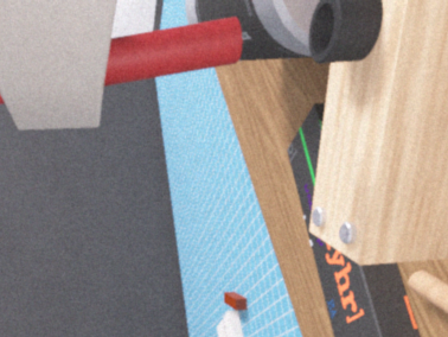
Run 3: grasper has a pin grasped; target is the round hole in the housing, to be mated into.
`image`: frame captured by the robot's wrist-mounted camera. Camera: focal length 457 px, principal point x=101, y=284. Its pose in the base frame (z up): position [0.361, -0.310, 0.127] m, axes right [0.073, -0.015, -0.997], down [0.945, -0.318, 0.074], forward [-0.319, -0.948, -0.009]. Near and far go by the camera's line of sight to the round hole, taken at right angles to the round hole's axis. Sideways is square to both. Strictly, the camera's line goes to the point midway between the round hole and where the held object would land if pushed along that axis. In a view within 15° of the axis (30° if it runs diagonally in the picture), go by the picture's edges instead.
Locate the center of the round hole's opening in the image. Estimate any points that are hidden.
x=322, y=29
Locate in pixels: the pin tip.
x=234, y=40
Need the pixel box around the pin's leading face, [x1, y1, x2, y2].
[227, 16, 242, 63]
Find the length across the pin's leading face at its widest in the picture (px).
47 px
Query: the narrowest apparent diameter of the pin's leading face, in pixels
14 px
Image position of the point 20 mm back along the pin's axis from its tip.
x=138, y=57
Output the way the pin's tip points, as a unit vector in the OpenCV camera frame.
[0.98, -0.17, 0.01]
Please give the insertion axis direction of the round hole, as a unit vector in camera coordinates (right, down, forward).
[1.00, -0.07, 0.01]
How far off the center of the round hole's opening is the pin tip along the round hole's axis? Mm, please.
17.0 mm
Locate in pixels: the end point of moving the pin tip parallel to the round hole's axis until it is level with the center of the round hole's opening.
x=317, y=35
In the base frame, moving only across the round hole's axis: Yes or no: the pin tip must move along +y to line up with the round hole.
yes
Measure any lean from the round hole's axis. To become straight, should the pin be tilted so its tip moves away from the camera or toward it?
It should be tilted so its tip moves toward the camera.
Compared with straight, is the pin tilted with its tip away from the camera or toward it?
It's tilted with its tip away from the camera.
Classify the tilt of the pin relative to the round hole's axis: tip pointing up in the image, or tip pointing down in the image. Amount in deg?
up, 5.1 deg
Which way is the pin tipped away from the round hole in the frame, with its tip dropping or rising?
rising
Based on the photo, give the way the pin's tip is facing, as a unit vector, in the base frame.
[-0.10, 0.03, -0.99]
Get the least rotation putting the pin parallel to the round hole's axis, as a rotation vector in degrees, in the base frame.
[-2, -6, 0]
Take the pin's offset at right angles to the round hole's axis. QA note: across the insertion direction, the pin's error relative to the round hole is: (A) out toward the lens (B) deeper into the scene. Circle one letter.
B
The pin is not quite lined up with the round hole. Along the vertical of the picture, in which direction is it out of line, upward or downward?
Downward
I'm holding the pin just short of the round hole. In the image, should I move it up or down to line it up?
up
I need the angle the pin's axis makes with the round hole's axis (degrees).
5.8 deg
